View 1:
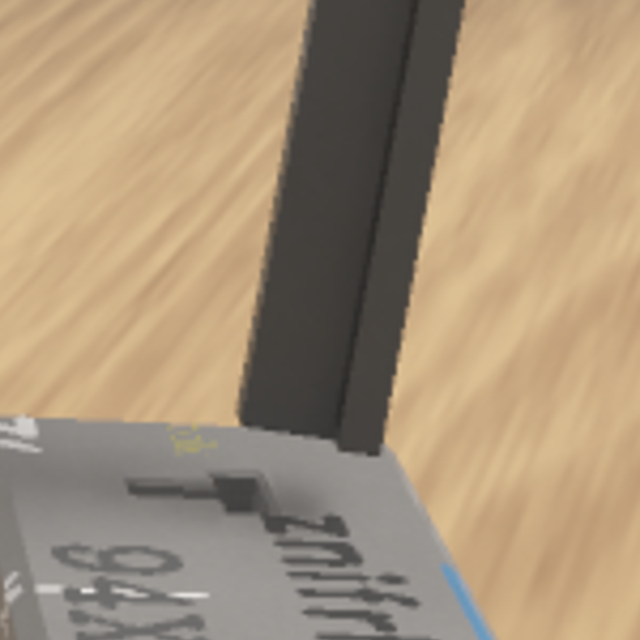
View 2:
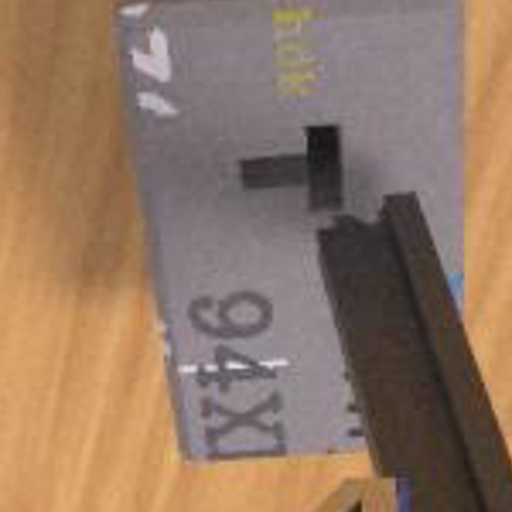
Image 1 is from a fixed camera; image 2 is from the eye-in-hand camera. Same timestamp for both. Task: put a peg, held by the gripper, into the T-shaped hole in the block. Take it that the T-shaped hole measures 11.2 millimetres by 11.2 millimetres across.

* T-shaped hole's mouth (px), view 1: (198, 489)
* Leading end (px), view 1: (304, 431)
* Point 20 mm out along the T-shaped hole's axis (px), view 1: (217, 253)
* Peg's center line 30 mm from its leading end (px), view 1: (370, 68)
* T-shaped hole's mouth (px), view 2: (292, 173)
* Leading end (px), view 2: (365, 238)
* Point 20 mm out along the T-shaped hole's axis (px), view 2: (300, 284)
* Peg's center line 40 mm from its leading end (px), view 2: (436, 468)
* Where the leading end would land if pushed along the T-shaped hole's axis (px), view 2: (361, 202)
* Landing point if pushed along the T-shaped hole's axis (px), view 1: (297, 510)

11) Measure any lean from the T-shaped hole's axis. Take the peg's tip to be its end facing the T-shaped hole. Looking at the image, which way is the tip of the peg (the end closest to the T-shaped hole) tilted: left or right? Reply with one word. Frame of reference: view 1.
left

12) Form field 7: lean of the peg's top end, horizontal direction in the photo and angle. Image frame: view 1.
Right, 5°

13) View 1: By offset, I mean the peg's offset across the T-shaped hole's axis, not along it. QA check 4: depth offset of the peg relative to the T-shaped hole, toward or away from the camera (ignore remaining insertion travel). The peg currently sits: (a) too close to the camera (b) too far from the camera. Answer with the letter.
a

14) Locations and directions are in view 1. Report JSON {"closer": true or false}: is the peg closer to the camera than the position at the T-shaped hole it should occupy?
{"closer": true}

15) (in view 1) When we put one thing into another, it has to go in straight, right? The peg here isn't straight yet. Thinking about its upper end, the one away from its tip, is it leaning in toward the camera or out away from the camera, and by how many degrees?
Out away from the camera, 4 degrees.

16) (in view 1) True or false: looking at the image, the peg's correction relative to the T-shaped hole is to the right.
False

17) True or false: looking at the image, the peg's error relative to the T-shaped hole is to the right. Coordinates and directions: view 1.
True

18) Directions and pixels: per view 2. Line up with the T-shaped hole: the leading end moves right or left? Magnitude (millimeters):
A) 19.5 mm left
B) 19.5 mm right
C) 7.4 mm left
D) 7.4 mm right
C
